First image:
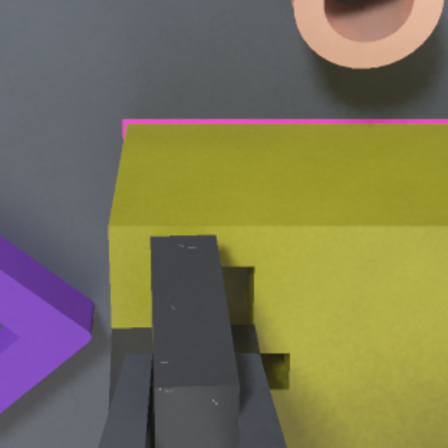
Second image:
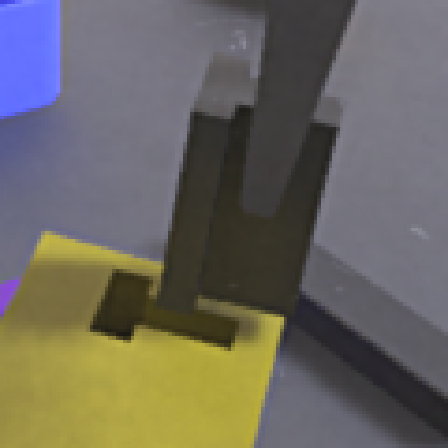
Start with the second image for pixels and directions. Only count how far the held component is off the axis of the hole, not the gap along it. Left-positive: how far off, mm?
-9.3 mm
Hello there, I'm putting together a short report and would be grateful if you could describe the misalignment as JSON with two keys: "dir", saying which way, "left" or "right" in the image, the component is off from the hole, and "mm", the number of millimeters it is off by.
{"dir": "right", "mm": 9.3}
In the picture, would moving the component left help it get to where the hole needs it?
Yes
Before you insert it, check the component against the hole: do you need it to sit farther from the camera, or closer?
Closer
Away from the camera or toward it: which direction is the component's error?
Away from the camera.
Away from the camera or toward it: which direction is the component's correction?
Toward the camera.
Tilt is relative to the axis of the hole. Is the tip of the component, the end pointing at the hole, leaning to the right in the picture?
Yes
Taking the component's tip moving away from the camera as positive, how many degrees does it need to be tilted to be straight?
-3°
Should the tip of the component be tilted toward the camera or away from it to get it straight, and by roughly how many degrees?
Toward the camera, 3°
